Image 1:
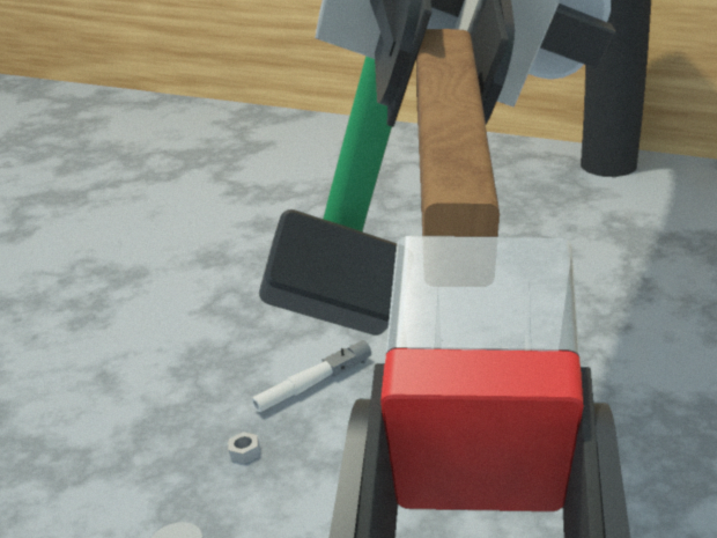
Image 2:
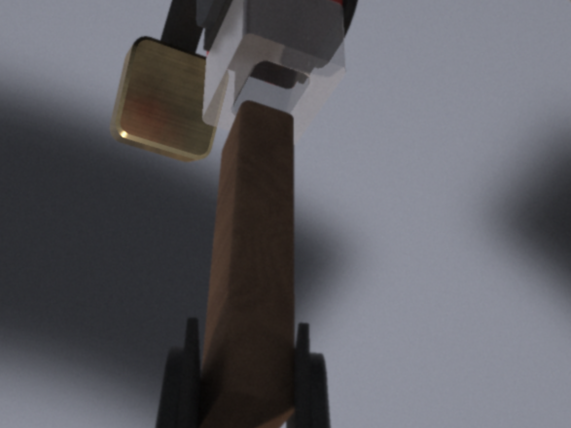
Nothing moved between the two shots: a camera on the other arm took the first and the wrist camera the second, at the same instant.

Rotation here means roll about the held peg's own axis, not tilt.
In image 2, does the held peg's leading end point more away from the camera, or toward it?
away

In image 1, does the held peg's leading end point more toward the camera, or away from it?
toward

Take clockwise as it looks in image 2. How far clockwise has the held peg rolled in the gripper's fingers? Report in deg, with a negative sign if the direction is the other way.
18

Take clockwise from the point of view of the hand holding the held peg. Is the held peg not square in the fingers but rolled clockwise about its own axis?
yes
